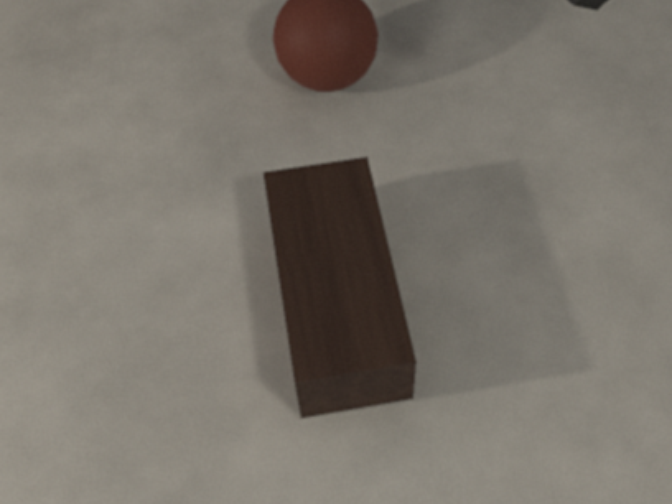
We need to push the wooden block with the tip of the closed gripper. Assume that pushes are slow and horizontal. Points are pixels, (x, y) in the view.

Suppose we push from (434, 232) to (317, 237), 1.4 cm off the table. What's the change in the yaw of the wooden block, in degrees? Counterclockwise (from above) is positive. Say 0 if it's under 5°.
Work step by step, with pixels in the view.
In the view, it goes mostly left.
The center of mass is at (335, 281). Projected to the push's height, it's at (336, 286).
The push's line passes above the center of mass.
Pushing left, above the center of mass, turns it counterclockwise.
Answer: 32
